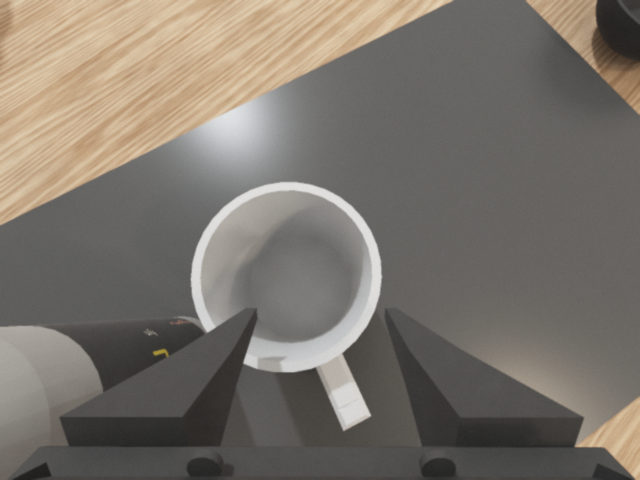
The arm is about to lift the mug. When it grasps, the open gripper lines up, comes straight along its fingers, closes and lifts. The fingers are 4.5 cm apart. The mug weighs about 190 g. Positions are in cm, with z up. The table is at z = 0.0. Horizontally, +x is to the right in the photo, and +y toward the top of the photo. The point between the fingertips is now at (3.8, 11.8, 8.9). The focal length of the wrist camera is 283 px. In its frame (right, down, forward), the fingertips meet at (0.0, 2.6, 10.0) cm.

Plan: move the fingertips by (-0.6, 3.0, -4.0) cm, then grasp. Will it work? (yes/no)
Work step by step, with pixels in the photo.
Open fingertips: (266, 252) and (353, 252)
Their height above the table: 4.9 cm
Way in: a finger hits the mug at (369, 289).
Answer: no

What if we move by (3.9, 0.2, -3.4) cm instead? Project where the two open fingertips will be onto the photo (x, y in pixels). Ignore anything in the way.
(355, 308) and (451, 308)

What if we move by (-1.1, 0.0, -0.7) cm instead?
(232, 312) and (351, 312)

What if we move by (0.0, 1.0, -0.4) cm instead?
(260, 284) and (381, 284)
